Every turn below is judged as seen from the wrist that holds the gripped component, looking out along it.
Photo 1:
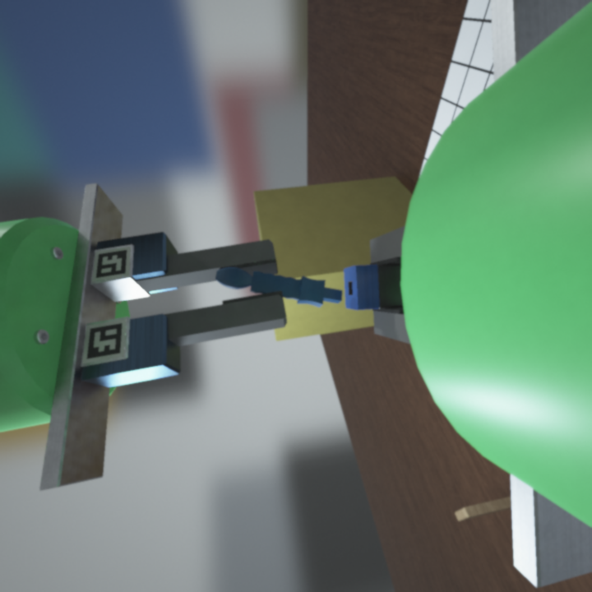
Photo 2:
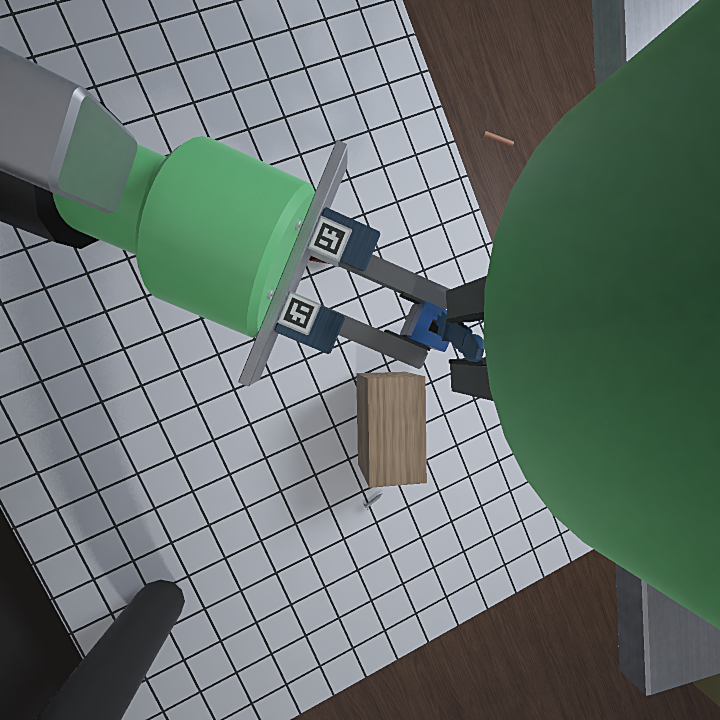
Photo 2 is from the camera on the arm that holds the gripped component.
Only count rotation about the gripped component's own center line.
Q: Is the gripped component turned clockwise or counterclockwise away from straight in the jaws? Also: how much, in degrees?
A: clockwise, 12 degrees
